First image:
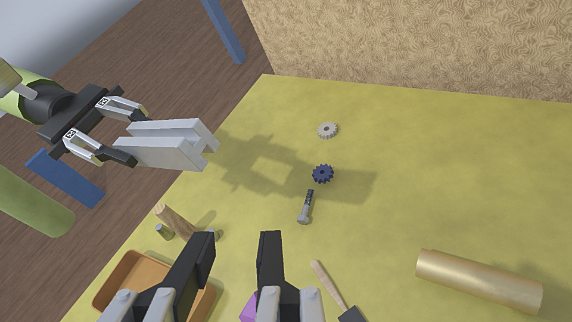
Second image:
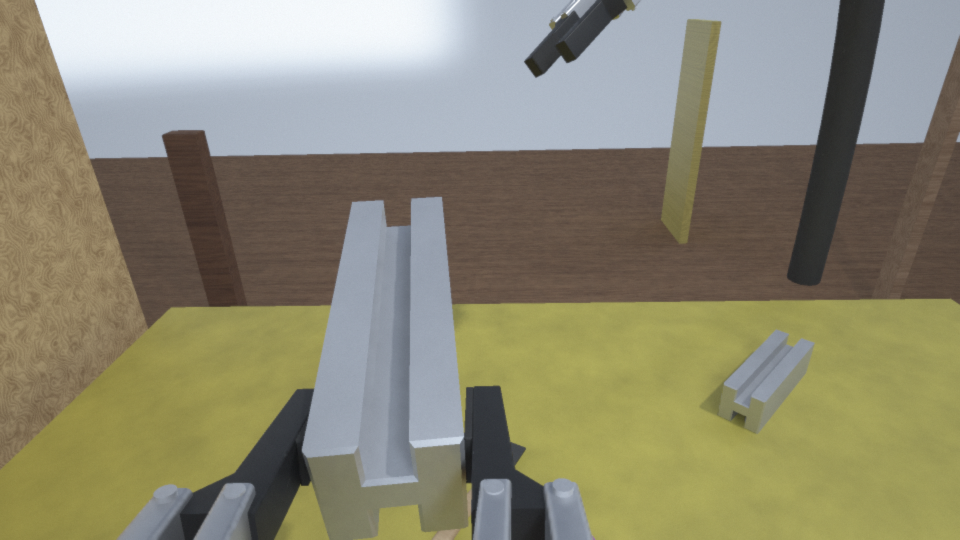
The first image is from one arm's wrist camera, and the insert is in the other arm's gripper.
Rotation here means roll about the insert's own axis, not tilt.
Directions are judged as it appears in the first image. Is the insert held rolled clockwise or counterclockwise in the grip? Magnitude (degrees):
0°
